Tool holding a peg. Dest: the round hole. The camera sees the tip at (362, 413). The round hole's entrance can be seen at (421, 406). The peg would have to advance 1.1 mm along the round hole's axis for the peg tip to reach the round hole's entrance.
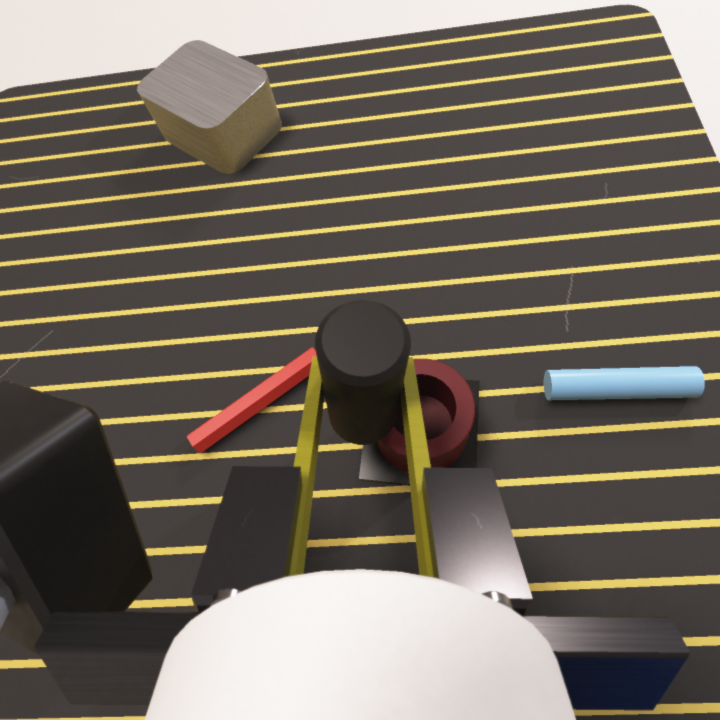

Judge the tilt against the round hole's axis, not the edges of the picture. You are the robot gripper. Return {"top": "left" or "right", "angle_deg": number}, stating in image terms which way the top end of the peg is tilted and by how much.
{"top": "right", "angle_deg": 6}

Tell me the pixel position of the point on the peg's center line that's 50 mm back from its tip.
(362, 349)

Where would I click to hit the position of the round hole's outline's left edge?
(387, 411)

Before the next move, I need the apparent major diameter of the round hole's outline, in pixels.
70 px

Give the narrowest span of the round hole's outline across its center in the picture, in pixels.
66 px

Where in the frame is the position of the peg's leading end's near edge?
(366, 440)

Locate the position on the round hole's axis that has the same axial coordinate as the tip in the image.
(421, 405)

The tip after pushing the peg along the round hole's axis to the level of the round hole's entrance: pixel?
(362, 414)
